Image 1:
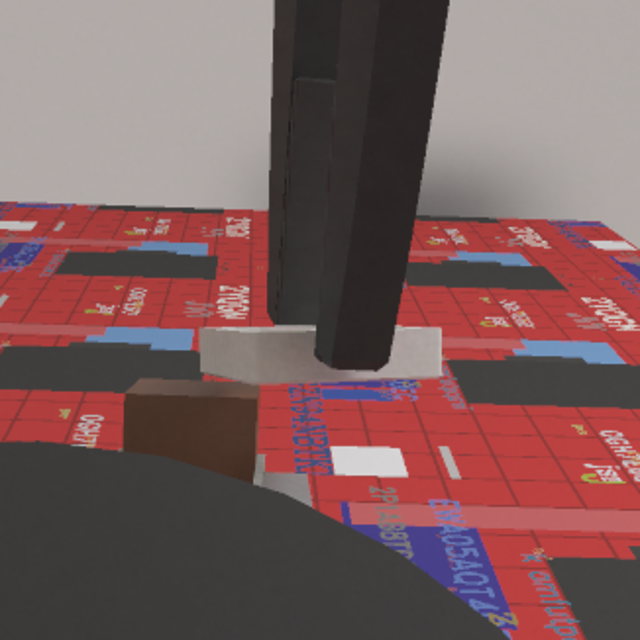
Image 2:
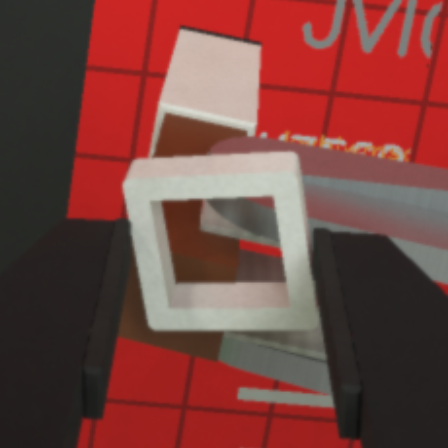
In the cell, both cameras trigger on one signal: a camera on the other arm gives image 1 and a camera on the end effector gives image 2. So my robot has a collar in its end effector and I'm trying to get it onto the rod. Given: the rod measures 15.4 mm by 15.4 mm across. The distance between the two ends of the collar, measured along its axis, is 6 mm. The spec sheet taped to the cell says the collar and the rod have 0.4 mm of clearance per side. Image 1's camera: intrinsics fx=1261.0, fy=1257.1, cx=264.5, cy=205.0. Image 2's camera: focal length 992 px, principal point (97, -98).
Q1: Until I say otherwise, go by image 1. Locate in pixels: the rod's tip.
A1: (195, 387)
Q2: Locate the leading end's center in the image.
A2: (315, 375)
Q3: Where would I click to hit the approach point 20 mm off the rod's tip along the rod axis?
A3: (201, 224)
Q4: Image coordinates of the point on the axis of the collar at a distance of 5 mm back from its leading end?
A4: (315, 333)
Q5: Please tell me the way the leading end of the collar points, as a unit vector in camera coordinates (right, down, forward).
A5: [0.01, 1.00, -0.07]
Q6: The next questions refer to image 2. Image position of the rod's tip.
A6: (173, 302)
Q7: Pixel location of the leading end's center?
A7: (224, 230)
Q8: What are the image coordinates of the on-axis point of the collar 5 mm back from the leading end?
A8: (220, 251)
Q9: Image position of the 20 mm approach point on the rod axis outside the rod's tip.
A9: (157, 398)
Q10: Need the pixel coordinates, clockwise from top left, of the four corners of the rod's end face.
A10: (130, 242), (237, 268), (217, 362), (112, 335)
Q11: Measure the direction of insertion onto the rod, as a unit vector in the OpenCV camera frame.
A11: [0.18, -0.21, 0.96]
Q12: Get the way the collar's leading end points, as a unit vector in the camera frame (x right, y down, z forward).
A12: [0.23, -0.24, 0.94]
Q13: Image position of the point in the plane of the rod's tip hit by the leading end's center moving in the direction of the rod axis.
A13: (225, 220)
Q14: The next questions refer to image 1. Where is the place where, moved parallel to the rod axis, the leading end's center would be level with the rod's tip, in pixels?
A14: (315, 397)
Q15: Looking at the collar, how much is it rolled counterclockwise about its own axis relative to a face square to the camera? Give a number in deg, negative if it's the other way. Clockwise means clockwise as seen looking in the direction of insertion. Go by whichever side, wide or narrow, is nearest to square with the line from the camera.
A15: 20
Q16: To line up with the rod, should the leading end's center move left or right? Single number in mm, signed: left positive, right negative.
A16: 14
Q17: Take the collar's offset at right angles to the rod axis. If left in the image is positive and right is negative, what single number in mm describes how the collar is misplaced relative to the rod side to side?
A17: -14 mm
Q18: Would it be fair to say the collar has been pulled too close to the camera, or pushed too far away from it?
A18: pulled
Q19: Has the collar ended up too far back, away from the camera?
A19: No
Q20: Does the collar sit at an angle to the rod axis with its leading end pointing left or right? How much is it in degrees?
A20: 3° right
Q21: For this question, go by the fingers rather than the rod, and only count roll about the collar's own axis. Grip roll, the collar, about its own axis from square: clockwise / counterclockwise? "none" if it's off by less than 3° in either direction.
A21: Counterclockwise
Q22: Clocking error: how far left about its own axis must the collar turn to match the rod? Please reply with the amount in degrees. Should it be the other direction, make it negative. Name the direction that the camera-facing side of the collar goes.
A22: 19
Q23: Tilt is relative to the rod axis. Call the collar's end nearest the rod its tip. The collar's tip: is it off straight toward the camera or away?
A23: Toward, by 3°.
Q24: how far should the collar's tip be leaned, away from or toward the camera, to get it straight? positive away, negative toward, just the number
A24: +3°
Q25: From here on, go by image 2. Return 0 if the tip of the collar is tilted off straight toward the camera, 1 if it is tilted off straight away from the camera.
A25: 0
